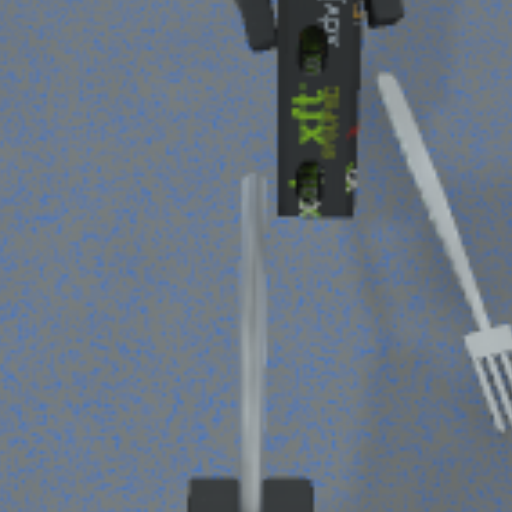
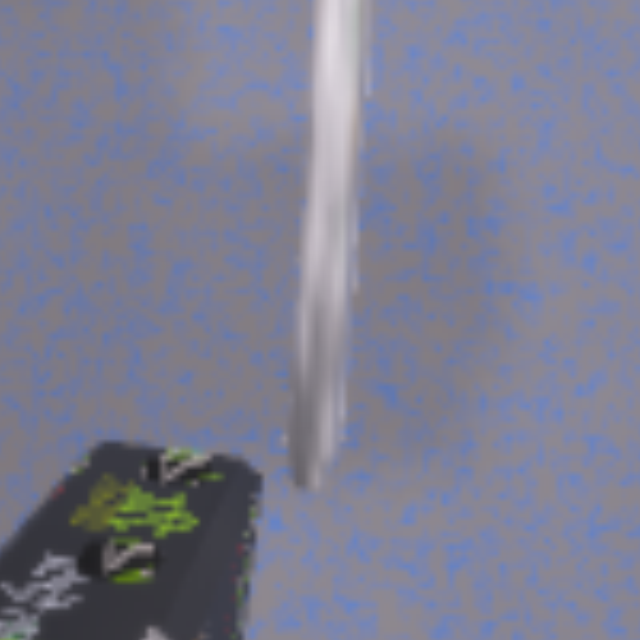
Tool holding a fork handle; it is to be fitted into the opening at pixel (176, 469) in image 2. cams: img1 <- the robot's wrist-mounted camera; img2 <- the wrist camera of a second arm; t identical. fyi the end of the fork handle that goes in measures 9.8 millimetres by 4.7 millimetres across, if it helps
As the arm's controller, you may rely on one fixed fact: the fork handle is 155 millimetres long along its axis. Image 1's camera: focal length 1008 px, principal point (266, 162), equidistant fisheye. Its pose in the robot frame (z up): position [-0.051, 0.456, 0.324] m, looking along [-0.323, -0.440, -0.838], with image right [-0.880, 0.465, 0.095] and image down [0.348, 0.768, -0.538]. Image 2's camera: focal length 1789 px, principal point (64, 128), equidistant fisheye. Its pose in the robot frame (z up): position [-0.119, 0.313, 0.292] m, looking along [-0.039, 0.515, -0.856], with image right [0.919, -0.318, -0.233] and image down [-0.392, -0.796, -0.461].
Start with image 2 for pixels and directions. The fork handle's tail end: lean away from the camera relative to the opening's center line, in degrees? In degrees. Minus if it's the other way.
-1
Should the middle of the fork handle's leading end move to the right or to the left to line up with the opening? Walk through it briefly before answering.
Leading end at (311, 482), opening at (176, 469)
Gap along the axis ≈ 0.2 mm
Pushed straight in, it lands at (310, 484)
Its miss has a component of 135.7 px to the right
Scale that way ≈ 11.16 px/mm
Offset = 135.7 / 11.16 = 12.2 mm
Answer: Left
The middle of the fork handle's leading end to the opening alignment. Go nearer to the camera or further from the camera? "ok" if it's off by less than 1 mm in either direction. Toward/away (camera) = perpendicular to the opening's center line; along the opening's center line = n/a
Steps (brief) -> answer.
Image 2: leading end at (311, 482), opening at (176, 469)
Image 1: leading end at (254, 184), opening at (310, 182)
Let g be the gap along the axis, d the offset away from image 2's camera, and s the offset to the right in image 2
s ≈ 12.2 mm
In image 2 it looks 0.1 mm out along the axis: 0.97 g + 0.23 d - 0.01 s = 0.1
In image 1 it looks 0.4 mm out along the axis: 0.49 g + 0.87 d + 0.04 s = 0.4
Solving: g = 0.3 mm, d = -0.3 mm
Answer: ok
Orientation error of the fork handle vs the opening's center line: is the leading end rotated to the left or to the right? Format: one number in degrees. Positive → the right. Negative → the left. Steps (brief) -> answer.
Leading end at (311, 482)
30 mm back along its center line: (335, 147)
If it were straight, that would be at (348, 148)
The difference has a component of 13.5 px to the left
At about 11.41 px/mm, that's 13.5 / 11.41 = 1.2 mm
Its tail end leans asin(1.2 / 30) = 2° that way, so its leading end points to the right
Answer: 2
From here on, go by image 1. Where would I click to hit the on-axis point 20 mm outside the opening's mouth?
(310, 231)
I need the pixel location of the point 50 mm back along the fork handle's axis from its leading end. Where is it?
(252, 321)
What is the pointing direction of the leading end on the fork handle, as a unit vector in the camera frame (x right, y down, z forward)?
[-0.01, -0.46, 0.89]
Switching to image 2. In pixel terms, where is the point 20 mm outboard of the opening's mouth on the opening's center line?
(199, 249)
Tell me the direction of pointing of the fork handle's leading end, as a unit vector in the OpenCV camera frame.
[-0.05, 1.00, 0.06]
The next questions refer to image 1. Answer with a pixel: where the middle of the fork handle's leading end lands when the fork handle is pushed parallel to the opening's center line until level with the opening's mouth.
(254, 183)
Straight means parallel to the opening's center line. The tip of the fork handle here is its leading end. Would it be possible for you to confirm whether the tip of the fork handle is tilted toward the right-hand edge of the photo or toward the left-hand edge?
It is tilted toward the left-hand edge.
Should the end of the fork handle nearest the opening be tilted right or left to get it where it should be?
right
